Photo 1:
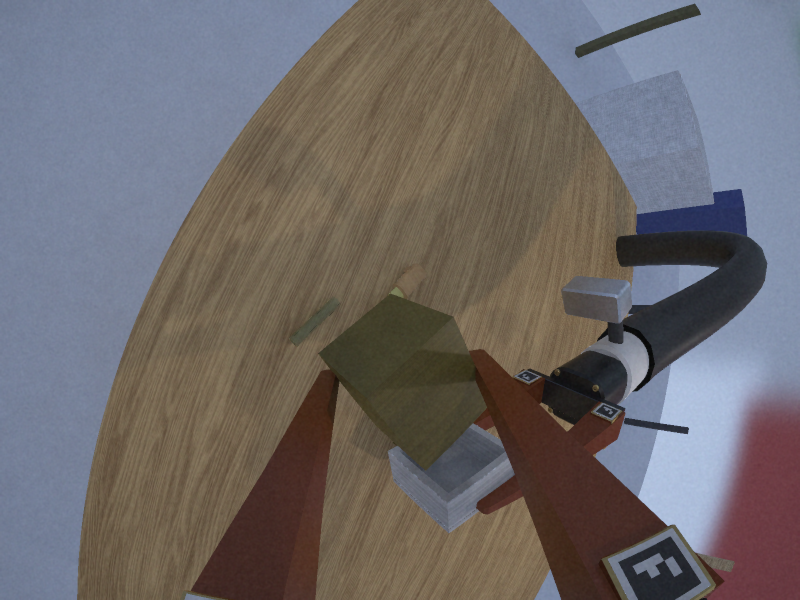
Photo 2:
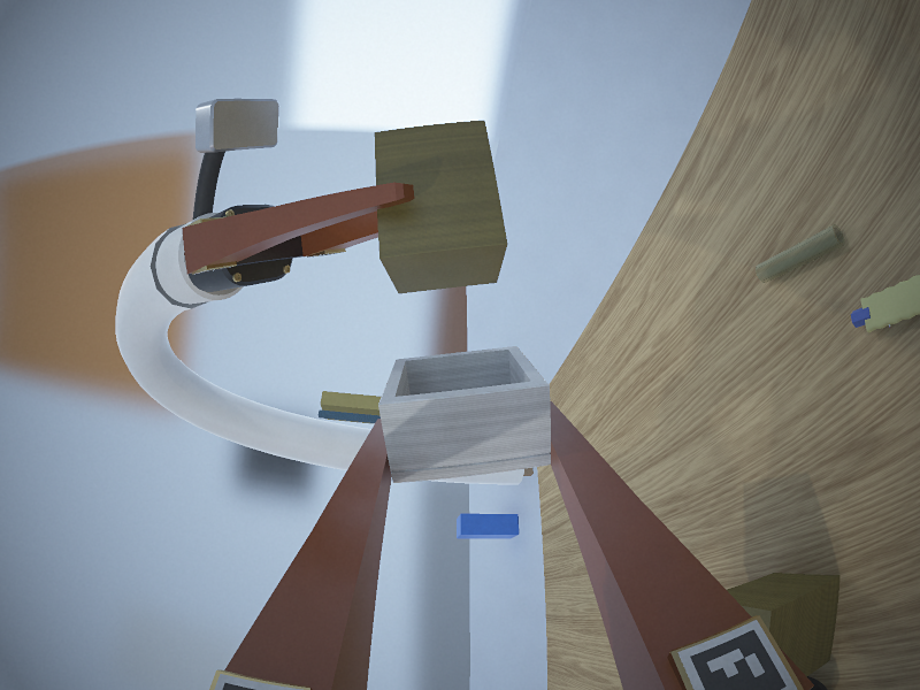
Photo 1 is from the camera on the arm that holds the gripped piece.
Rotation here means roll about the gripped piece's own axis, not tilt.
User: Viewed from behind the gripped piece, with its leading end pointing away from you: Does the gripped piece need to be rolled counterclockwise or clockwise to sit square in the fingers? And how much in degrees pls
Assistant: Clockwise, 33°
